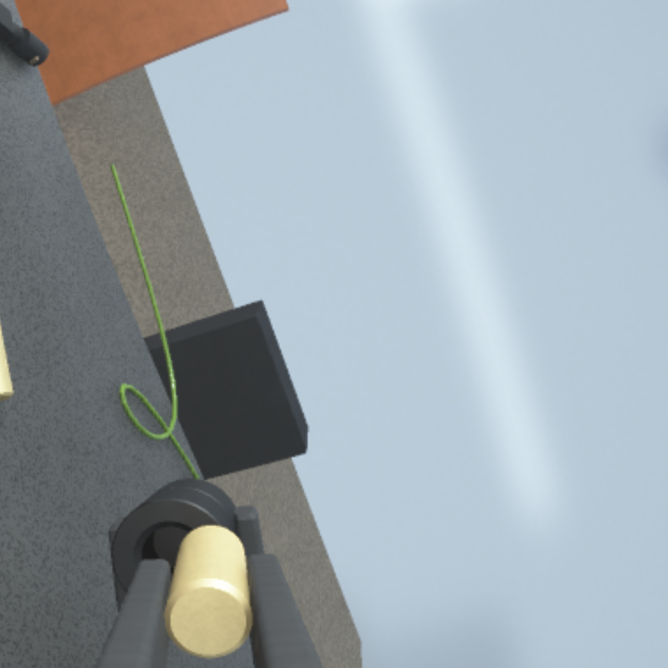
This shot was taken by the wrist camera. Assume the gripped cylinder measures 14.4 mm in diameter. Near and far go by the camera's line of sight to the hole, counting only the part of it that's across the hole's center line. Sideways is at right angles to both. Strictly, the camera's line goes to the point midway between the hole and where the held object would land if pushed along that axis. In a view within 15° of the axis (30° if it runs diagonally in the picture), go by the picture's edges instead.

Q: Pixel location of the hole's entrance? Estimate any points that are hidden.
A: [170, 558]
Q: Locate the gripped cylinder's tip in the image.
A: [211, 555]
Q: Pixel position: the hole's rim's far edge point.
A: [157, 584]
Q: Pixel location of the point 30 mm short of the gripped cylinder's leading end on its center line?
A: [209, 603]
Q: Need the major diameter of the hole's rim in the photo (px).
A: 63 px
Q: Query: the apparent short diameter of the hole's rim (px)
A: 59 px
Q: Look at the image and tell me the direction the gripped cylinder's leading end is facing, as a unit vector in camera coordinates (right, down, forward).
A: [-0.05, 0.05, 1.00]
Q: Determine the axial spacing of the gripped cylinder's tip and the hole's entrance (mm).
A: 8.1 mm
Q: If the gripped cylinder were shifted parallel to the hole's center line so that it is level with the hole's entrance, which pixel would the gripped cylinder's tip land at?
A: [214, 547]
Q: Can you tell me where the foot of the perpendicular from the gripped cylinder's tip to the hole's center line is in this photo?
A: [165, 567]
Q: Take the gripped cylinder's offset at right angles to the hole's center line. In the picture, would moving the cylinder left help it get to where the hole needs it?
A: Yes
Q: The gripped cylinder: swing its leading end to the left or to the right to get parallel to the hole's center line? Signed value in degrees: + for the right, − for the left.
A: 5
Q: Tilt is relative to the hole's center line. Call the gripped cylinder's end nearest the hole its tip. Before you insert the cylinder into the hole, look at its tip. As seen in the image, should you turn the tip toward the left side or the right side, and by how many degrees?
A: The right side, 5 degrees
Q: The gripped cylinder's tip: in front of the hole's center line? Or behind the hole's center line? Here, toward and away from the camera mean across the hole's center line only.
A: in front
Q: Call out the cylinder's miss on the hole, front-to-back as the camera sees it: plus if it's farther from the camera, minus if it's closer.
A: -7.3 mm
